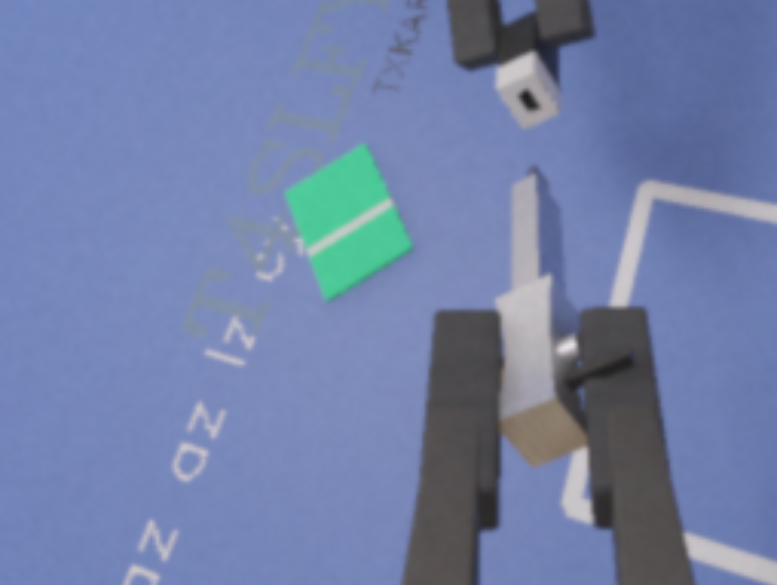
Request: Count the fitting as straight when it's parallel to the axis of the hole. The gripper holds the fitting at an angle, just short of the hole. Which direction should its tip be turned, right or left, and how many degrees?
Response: Right, 2 degrees
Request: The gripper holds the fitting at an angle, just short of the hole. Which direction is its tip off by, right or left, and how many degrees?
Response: Left, 2 degrees
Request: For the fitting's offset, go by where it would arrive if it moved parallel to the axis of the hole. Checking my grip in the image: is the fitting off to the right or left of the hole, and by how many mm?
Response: Right, 2 mm
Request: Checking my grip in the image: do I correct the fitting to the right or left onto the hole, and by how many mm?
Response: Left, 2 mm
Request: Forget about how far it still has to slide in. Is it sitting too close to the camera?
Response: No
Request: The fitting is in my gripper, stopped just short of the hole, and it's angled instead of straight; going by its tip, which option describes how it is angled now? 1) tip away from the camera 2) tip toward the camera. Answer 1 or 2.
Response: 2
